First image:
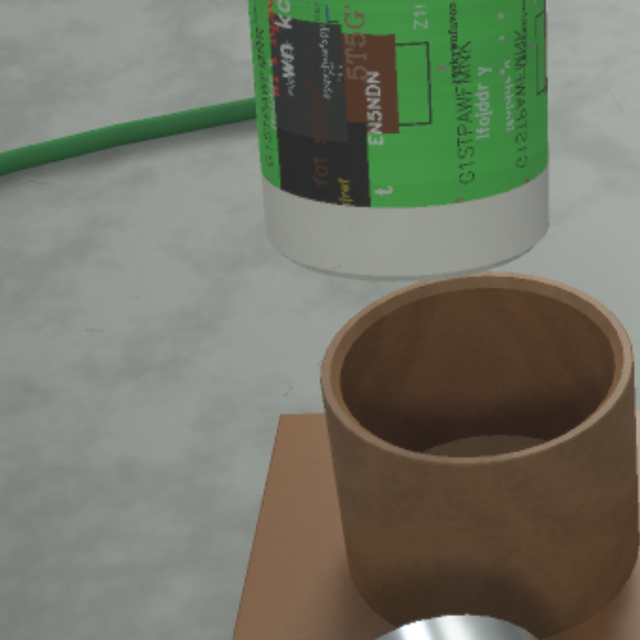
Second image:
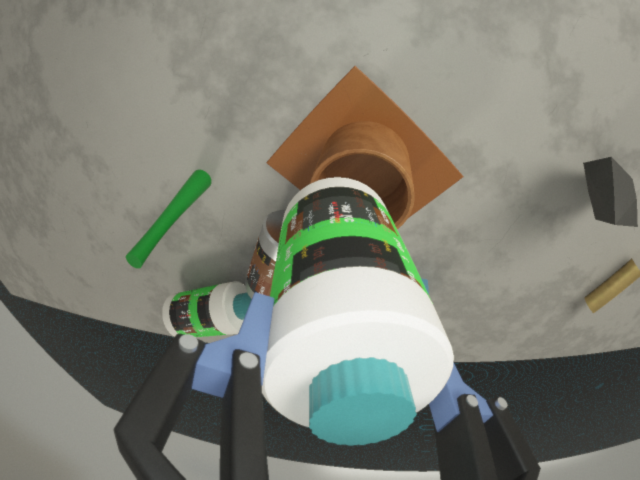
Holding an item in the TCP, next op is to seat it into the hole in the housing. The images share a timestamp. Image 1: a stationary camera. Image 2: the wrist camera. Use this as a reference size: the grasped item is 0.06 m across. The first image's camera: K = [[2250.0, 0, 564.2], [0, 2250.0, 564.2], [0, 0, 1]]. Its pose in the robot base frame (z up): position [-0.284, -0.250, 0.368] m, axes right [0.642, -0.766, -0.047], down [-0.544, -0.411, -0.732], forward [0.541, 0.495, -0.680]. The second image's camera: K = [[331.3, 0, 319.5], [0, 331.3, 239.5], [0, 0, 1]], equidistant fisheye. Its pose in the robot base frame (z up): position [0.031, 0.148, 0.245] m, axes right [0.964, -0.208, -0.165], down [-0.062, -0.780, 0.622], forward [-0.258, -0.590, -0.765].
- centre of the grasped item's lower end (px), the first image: (408,234)
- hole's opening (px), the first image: (476,362)
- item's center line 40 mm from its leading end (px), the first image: (400,48)
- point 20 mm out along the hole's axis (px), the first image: (470,290)
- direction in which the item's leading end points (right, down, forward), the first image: [0.01, 0.88, 0.47]
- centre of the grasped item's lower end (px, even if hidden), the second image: (335,227)
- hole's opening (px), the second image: (361,198)
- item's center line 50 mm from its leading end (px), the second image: (343,278)
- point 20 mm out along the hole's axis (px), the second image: (359,215)
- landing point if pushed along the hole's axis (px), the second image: (343,192)
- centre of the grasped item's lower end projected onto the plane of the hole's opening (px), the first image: (424,377)

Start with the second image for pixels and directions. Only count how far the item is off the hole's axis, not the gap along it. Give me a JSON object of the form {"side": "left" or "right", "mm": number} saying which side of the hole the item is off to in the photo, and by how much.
{"side": "left", "mm": 12.3}

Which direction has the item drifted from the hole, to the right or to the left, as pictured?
It has drifted to the left.

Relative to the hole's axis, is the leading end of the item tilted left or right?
left

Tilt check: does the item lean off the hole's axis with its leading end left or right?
left

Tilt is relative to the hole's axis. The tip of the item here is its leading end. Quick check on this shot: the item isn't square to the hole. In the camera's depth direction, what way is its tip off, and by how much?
Away from the camera, 12°

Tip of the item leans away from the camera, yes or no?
Yes

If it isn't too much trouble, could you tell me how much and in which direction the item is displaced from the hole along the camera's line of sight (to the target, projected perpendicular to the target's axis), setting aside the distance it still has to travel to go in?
2.2 mm toward the camera

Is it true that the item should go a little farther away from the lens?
Yes
